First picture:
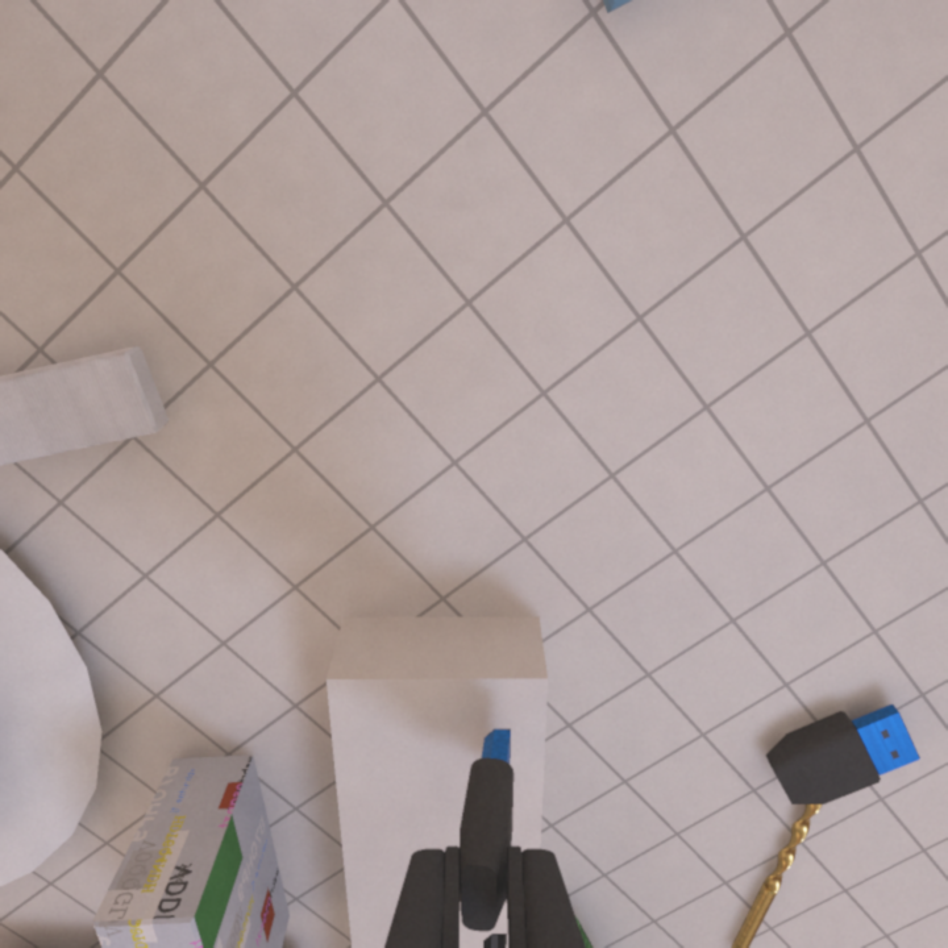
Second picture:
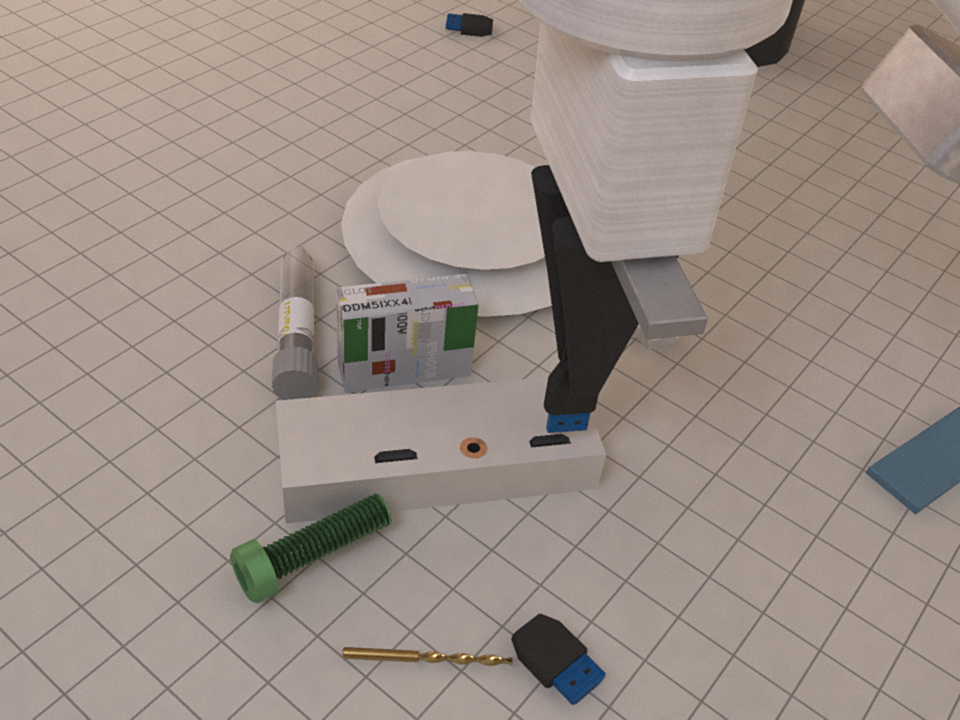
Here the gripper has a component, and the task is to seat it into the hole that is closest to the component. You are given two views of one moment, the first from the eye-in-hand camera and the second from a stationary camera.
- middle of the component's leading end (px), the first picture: (497, 760)
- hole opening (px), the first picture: (497, 759)
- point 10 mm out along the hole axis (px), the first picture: (498, 802)
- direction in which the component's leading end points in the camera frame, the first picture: [0.12, -0.36, 0.93]
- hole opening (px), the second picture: (549, 440)
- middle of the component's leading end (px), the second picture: (565, 427)
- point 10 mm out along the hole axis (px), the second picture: (553, 421)
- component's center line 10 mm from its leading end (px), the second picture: (569, 405)
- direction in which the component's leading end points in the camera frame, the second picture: [-0.09, 0.79, 0.61]
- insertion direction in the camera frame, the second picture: [-0.08, 0.71, 0.70]
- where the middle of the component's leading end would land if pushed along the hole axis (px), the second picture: (563, 438)
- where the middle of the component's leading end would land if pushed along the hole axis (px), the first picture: (496, 737)
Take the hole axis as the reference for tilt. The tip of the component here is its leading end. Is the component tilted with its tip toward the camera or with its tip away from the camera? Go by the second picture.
It's tilted 7.2° with its tip toward the camera.
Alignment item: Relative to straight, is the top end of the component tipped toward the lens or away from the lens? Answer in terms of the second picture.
The top end is tipped 7.2° away from the lens.
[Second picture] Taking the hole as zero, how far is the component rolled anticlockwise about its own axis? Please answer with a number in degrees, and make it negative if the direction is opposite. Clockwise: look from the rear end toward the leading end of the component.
-0.1
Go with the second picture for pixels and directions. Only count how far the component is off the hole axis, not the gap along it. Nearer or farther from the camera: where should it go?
nearer
